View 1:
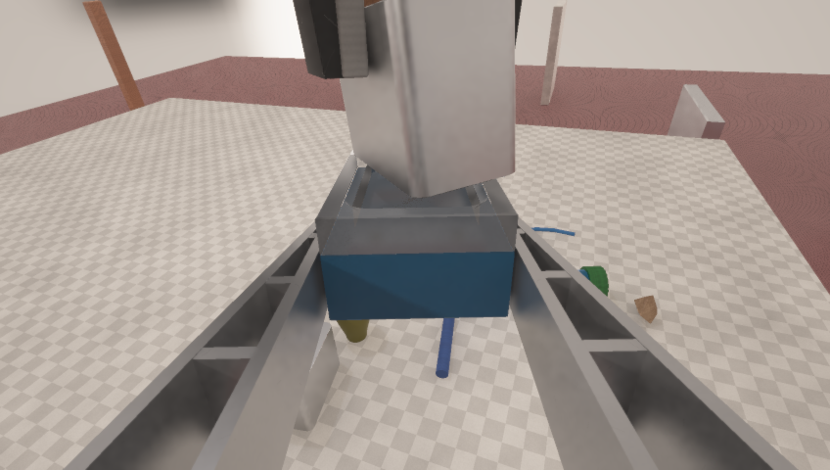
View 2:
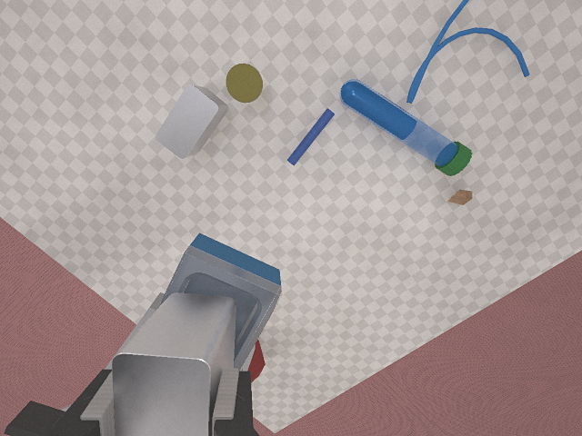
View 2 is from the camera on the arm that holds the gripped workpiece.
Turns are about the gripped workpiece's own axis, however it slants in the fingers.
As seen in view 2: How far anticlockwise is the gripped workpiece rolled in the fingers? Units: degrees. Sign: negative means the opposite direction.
0
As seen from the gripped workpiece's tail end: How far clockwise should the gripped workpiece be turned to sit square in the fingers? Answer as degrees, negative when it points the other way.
0
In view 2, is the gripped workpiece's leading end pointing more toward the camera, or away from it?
away
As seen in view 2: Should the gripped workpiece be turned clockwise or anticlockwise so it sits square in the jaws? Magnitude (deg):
0 deg
